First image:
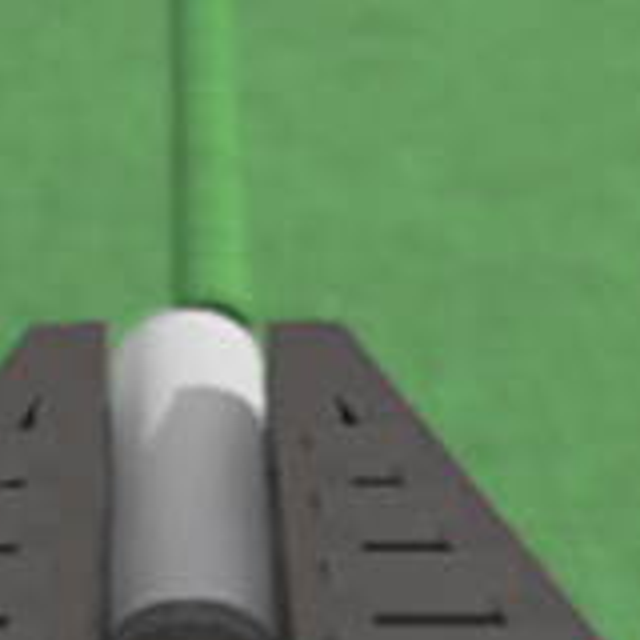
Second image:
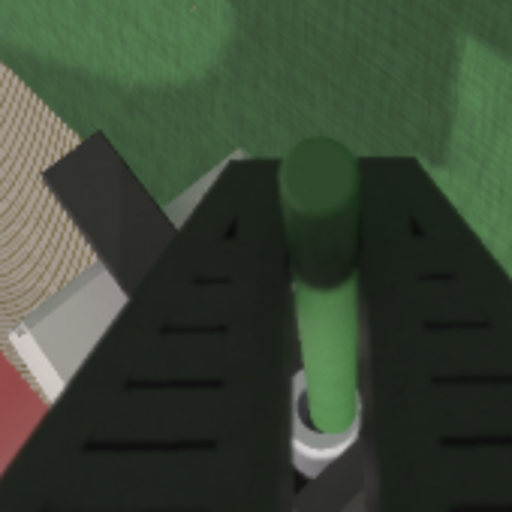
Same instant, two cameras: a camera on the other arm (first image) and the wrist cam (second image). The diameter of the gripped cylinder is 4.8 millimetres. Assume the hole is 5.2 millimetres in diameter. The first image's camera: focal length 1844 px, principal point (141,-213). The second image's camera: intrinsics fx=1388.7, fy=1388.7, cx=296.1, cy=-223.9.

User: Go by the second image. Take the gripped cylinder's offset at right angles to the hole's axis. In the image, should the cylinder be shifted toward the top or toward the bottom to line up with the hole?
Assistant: Toward the top
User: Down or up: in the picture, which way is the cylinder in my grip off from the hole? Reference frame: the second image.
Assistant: down
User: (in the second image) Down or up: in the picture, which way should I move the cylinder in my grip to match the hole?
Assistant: up
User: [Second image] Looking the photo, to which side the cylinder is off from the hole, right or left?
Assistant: Right
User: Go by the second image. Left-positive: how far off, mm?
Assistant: -1.2 mm
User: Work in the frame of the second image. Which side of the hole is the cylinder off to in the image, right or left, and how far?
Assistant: Right, 1.2 mm
